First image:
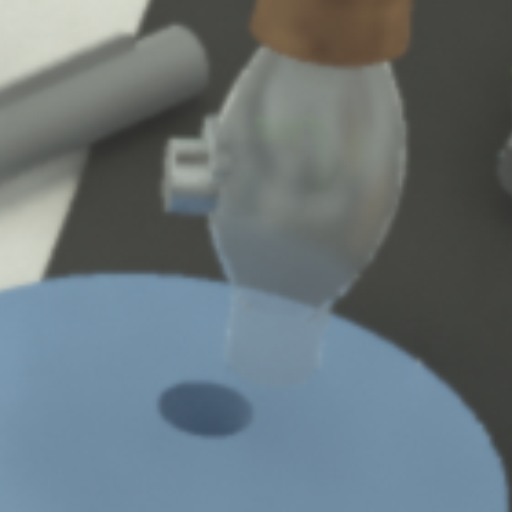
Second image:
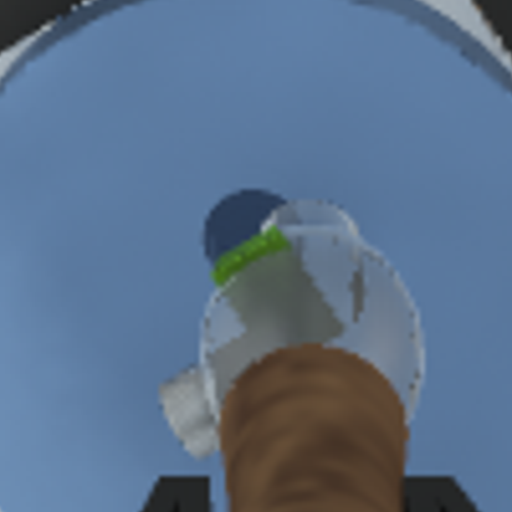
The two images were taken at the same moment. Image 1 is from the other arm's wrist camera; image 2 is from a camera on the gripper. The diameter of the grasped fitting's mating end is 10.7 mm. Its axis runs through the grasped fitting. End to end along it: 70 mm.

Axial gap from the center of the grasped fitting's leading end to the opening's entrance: 7.7 mm
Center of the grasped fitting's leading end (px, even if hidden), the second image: (309,246)
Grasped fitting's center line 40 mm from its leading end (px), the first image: (328,35)
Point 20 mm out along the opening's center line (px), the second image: (249,316)
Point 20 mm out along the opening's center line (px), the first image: (228,261)
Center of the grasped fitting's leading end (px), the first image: (271,361)
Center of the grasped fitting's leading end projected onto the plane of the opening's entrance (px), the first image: (261,416)
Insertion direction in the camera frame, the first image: [-0.02, 0.80, 0.60]
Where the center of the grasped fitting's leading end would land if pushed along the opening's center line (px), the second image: (309,218)
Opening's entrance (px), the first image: (205,408)
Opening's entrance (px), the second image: (253,238)

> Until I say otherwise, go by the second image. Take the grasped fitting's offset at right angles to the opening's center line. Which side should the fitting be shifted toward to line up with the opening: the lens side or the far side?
the far side

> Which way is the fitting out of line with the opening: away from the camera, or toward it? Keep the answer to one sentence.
It is out of line toward the camera.
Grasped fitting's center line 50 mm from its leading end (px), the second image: (314,492)
